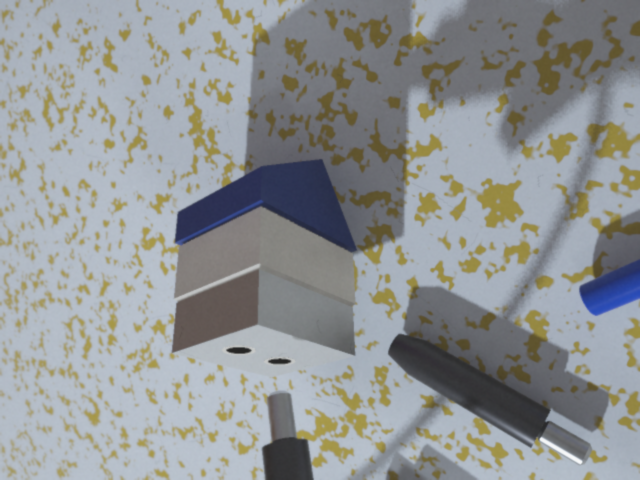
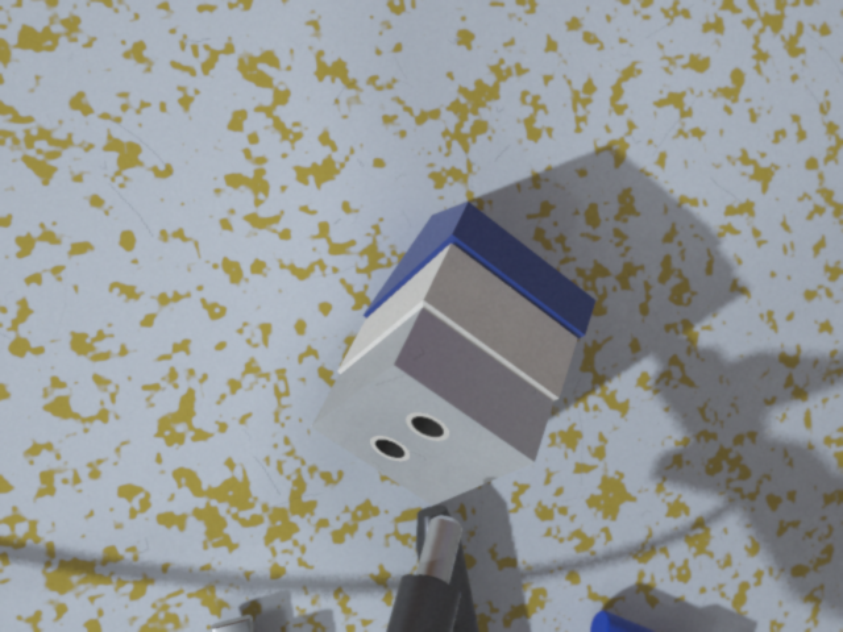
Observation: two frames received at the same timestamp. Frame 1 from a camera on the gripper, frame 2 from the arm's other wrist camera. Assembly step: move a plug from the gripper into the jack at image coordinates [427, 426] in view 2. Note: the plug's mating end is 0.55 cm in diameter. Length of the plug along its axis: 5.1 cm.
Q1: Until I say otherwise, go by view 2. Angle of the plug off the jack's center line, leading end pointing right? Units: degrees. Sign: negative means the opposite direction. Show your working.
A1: Leading end at x=447, y=520
10 mm back along its center line: x=432, y=579
If it were straight, that would be at x=426, y=575
The difference has a component of 6.8 px right
At about 6.3 px/mm, that's 6.8 / 6.3 = 1.1 mm
Its rear end leans asin(1.1 / 10) = 6° that way, so its leading end points left
=> -6
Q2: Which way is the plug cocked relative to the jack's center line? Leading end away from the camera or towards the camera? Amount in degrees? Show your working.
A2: If it were straight, the plug would be seen about 66° from end-on
It's seen about 72° from end-on
Its rear end leans 72 - 66 = 6° away from the camera, so its leading end points towards the camera
=> towards, 6°
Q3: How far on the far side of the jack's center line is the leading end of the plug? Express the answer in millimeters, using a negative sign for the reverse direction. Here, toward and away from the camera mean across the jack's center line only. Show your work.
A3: View 2: leading end at x=447, y=520, jack at x=427, y=426
View 1: leading end at x=278, y=393, jack at x=239, y=350
Let g be the gap along the axis, d the offset away from view 2's camera, and s the offset to the right in view 2
s ≈ 9.0 mm
In view 2 it looks 12.9 mm out along the axis: 0.87 g + 0.5 d - 0.02 s = 12.9
In view 1 it looks 8.9 mm across the axis (right is positive): 0.95 d + 0.33 s = 8.9
Solving: g = 11.4 mm, d = 6.2 mm
=> 6.2
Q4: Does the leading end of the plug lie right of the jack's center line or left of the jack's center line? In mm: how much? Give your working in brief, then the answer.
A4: Leading end at x=447, y=520, jack at x=427, y=426
Gap along the axis ≈ 11.4 mm
Pushed straight in, it lands at x=469, y=463
Its miss has a component of 52.1 px right
Scale that way ≈ 5.8 px/mm
Offset = 52.1 / 5.8 = 9.0 mm
=> right, 9.0 mm
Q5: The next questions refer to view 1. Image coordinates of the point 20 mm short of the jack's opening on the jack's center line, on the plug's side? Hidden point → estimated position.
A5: x=235, y=439
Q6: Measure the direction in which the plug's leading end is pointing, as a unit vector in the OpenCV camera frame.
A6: [-0.17, -0.85, 0.49]
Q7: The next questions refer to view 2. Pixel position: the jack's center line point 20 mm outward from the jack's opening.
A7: x=382, y=530
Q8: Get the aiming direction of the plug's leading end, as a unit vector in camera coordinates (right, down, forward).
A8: [0.25, -0.81, 0.53]
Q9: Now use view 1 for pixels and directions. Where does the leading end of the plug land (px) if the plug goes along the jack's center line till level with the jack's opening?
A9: x=278, y=342
